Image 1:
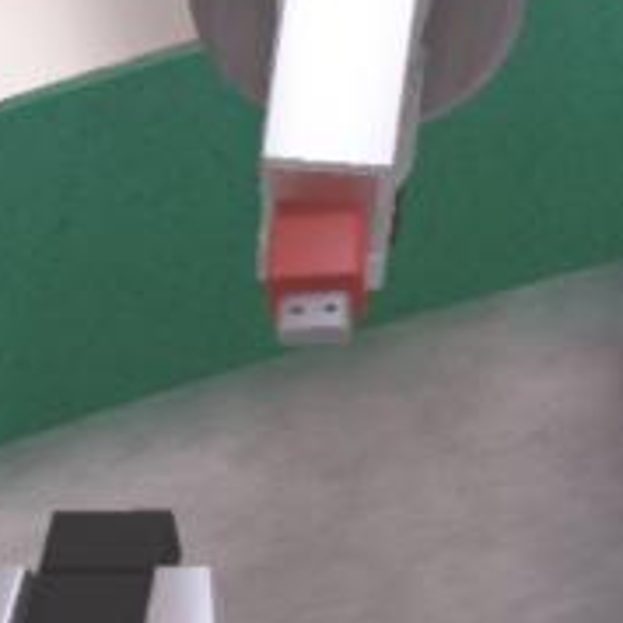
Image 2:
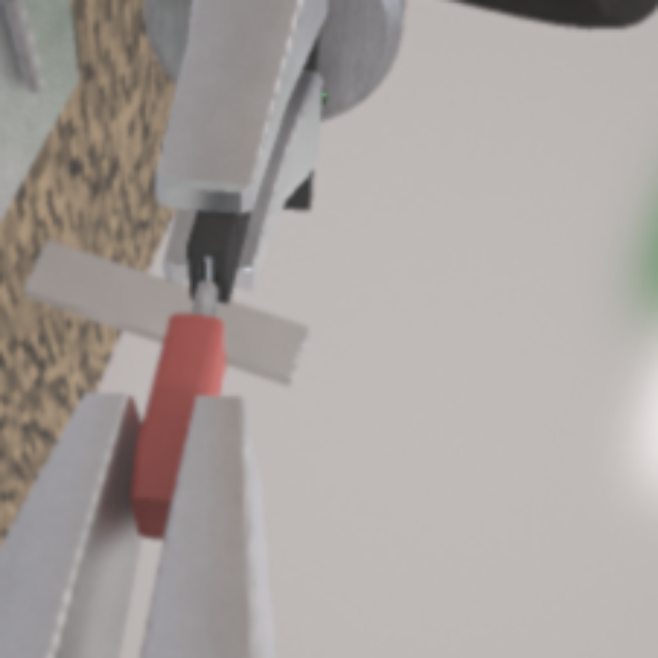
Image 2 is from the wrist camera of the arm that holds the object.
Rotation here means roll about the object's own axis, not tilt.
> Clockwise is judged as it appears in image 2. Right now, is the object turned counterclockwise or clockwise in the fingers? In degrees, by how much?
Clockwise, 8°
